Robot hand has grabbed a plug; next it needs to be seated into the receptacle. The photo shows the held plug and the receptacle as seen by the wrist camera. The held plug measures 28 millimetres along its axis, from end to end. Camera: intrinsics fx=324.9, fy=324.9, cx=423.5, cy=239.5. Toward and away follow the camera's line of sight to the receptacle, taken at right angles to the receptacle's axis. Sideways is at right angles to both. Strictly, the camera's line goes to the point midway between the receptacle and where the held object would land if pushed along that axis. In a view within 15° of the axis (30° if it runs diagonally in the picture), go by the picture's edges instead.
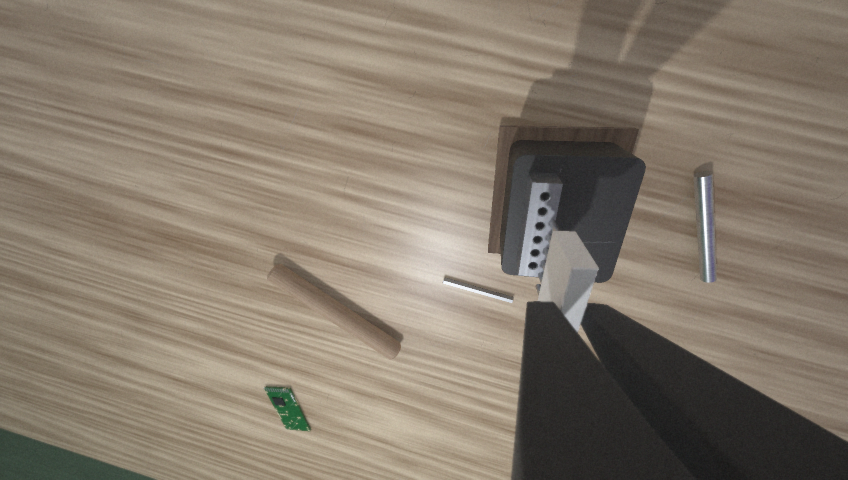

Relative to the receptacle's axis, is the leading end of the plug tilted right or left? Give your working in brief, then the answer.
Leading end at (544, 256)
20 mm back along its center line: (562, 297)
If it were straight, that would be at (555, 292)
The difference has a component of 5.3 px right
At about 3.84 px/mm, that's 5.3 / 3.84 = 1.4 mm
Its tail end leans asin(1.4 / 20) = 4° that way, so its leading end points left
So: left
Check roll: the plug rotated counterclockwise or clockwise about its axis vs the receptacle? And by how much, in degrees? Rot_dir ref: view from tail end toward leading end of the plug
0 degrees
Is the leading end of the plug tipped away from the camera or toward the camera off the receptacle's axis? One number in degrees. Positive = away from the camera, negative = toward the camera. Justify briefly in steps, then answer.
Leading end at (544, 256)
20 mm back along its center line: (562, 297)
If it were straight, that would be at (555, 292)
The difference has a component of 5.9 px away from the camera
At about 2.95 px/mm, that's 5.9 / 2.95 = 2.0 mm
Its tail end leans asin(2.0 / 20) = 6° that way, so its leading end points toward the camera
So: -6
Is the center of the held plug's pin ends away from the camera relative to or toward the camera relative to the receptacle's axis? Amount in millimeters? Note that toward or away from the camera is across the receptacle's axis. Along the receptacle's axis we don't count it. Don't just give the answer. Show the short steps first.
Leading end at (544, 256), receptacle at (538, 233)
Gap along the axis ≈ 3.3 mm
Pushed straight in, it lands at (543, 251)
Its miss has a component of 18.4 px away from the camera
Scale that way ≈ 2.63 px/mm
Offset = 18.4 / 2.63 = 7.0 mm
So: 7.0 mm away
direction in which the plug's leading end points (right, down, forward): [0.07, -0.53, 0.85]
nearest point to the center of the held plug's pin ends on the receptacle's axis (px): (540, 237)
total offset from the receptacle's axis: 7.0 mm
